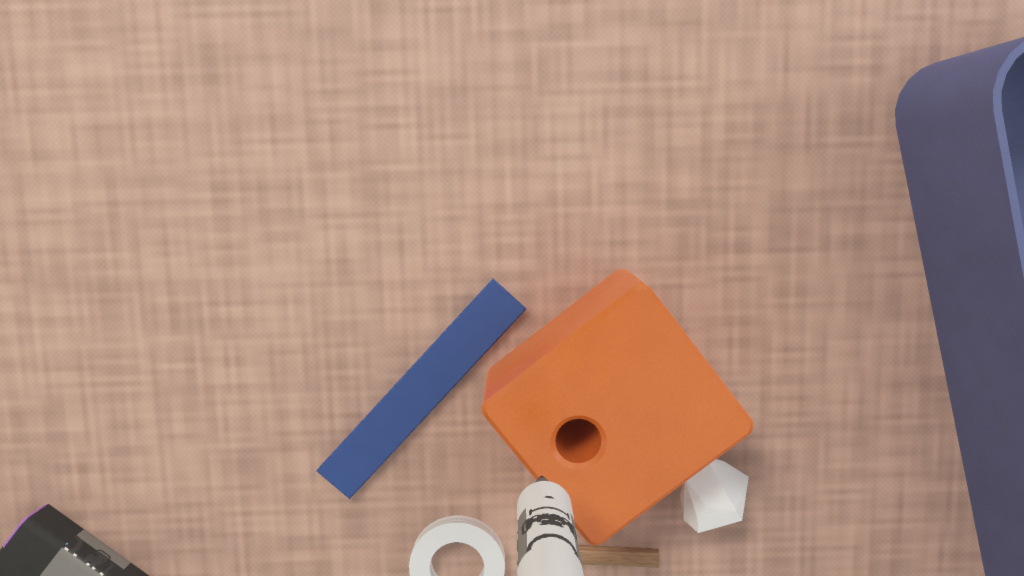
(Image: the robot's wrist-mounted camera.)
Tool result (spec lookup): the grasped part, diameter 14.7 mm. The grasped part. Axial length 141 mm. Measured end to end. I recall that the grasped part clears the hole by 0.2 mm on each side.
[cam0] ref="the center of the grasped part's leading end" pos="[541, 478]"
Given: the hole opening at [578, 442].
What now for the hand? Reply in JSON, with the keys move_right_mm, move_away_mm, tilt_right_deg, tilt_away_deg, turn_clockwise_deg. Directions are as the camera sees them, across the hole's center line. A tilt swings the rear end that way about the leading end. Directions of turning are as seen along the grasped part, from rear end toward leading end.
{"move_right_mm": 13.1, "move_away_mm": -0.9, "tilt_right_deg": 0, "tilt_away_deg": 0, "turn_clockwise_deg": 0}
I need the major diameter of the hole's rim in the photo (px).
46
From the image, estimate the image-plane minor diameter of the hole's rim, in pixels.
44
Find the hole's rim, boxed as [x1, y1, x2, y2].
[555, 420, 601, 465]
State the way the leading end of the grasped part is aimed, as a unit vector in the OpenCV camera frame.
[-0.01, -0.13, 0.99]
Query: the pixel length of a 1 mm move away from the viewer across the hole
3.0
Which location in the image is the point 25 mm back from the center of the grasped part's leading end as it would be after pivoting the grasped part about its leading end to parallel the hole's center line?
[544, 514]
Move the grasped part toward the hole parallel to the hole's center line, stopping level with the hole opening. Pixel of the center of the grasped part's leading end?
[539, 451]
